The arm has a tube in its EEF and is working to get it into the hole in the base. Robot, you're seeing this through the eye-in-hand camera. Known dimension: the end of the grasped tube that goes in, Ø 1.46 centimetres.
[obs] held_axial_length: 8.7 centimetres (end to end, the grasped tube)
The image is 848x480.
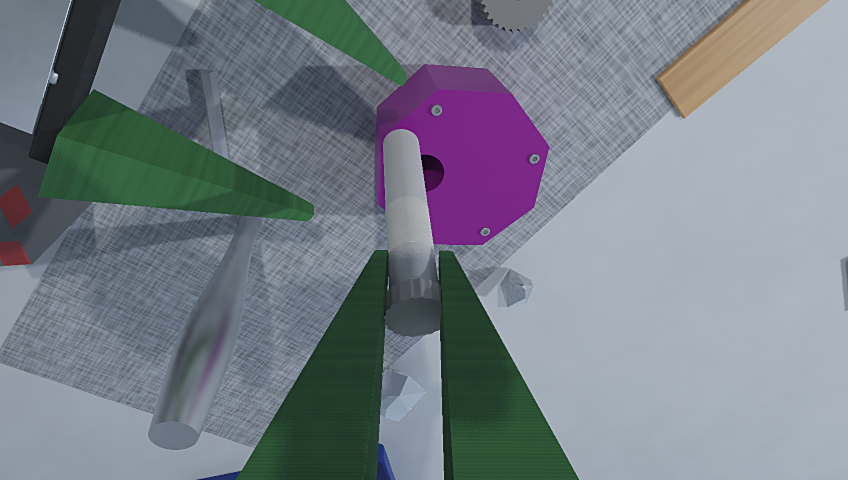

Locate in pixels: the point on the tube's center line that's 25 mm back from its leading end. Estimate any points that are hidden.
(404, 180)
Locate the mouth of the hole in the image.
(424, 173)
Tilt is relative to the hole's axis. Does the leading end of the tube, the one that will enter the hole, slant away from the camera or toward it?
toward
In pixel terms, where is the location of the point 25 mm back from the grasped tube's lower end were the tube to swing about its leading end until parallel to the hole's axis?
(406, 169)
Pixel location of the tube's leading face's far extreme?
(404, 156)
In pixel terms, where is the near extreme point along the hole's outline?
(419, 155)
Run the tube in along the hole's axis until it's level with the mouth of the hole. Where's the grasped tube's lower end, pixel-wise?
(399, 136)
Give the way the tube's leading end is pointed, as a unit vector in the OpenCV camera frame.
[-0.09, -0.70, 0.71]
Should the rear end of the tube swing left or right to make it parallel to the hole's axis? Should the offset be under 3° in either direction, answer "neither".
right
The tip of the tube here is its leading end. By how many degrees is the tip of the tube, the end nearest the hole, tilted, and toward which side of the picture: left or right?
4° to the right
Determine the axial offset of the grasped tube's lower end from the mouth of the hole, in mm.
8.4 mm
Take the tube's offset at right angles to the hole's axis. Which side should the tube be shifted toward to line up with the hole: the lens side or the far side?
the far side
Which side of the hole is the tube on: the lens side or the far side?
the lens side
